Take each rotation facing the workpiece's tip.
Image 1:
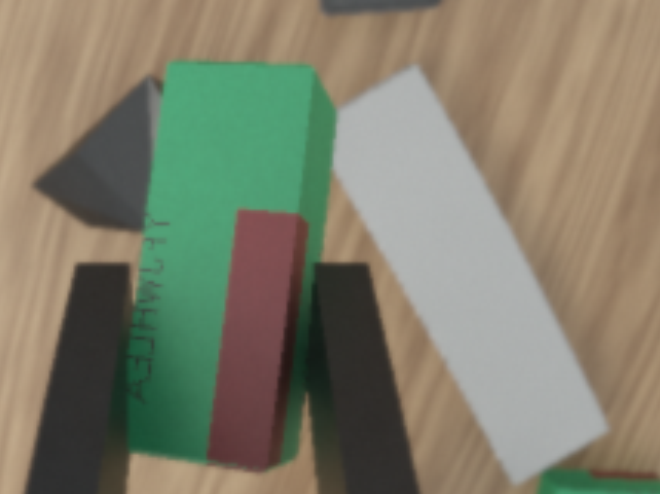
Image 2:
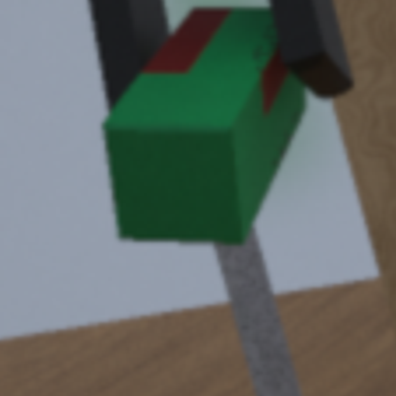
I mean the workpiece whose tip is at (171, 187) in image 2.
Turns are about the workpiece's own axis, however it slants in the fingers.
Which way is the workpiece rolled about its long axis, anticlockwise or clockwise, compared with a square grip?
clockwise

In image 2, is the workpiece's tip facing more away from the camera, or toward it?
toward
